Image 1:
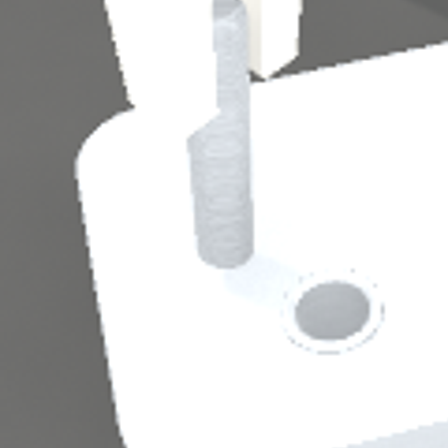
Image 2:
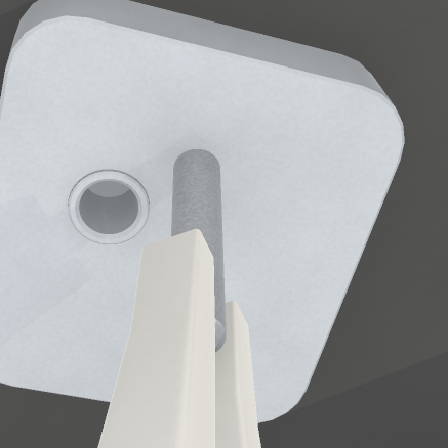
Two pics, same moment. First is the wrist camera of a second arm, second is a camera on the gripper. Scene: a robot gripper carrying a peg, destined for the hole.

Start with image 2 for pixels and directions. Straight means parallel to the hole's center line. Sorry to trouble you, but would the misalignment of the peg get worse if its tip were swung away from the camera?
No
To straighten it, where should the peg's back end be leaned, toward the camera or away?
It should be leaned toward the camera.
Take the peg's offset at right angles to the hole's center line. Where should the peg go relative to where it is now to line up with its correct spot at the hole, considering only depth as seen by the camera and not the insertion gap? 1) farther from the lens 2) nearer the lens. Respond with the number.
1
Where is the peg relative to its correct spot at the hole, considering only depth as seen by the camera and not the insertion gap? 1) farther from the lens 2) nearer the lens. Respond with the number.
2
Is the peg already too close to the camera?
Yes
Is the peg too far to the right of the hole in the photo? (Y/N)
Y
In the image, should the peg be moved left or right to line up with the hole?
Left
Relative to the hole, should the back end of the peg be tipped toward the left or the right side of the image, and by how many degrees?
Toward the right side, 5 degrees
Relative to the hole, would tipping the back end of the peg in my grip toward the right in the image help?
Yes
